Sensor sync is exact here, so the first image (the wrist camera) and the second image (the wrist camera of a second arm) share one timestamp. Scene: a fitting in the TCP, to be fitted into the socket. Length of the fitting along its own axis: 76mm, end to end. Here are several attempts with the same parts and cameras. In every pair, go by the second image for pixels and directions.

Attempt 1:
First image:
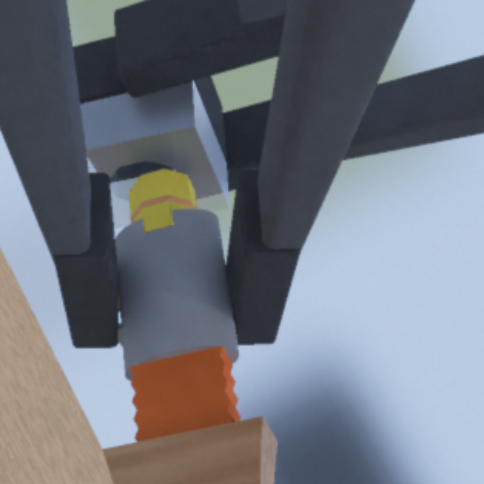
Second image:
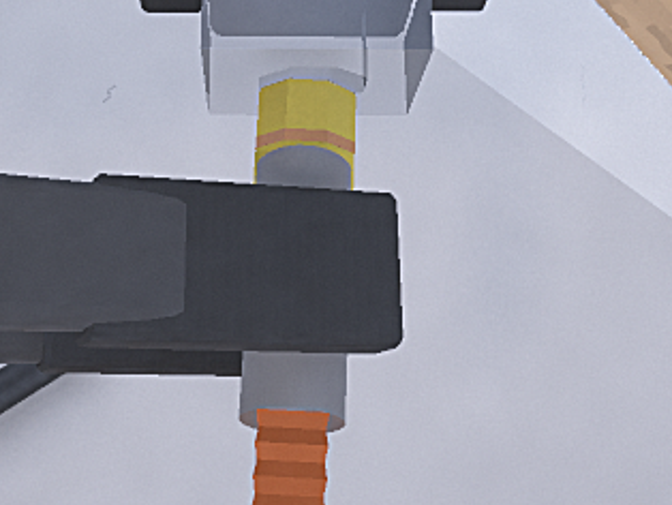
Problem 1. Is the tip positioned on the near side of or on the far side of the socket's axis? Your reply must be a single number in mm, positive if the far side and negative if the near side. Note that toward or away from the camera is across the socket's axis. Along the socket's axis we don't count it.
-3.1
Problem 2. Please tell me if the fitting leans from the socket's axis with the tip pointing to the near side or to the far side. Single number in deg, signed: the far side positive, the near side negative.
5
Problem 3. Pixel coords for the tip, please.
[307, 97]
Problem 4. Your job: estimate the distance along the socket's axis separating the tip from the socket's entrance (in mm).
2.5

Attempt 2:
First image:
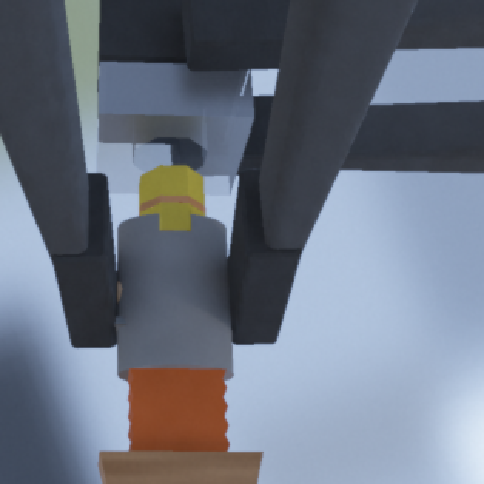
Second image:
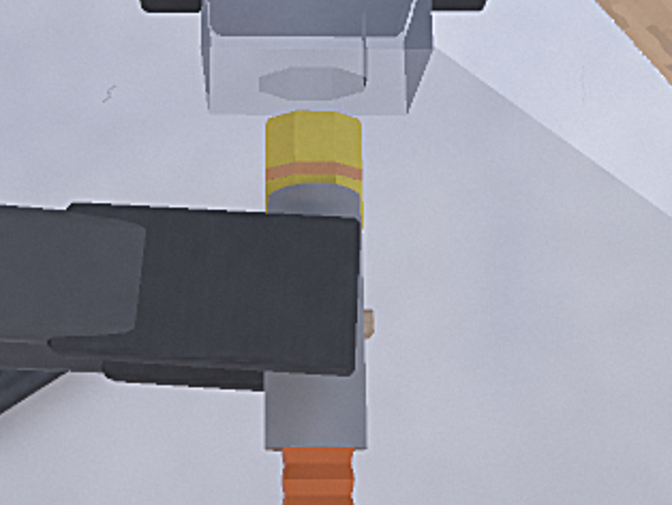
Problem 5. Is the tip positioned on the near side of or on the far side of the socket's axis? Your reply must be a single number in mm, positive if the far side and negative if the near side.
-0.1
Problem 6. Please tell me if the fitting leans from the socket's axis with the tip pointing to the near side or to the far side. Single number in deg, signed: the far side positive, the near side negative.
0
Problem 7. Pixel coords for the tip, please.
[312, 123]
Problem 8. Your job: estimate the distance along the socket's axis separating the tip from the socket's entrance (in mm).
4.5
